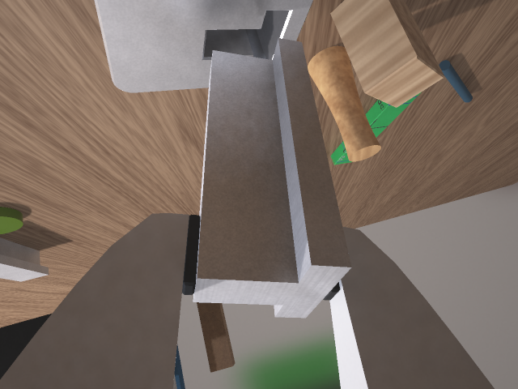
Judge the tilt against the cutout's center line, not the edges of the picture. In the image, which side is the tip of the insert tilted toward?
Right
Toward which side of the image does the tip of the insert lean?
Right
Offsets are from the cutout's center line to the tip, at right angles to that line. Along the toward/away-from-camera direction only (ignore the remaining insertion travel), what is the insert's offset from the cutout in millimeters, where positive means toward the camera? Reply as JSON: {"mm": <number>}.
{"mm": 4.8}
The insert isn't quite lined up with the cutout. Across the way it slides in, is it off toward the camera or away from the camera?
toward
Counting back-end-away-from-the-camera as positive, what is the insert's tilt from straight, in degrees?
-20 degrees
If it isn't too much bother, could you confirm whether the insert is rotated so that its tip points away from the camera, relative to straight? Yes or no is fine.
Yes
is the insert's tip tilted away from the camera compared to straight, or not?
yes
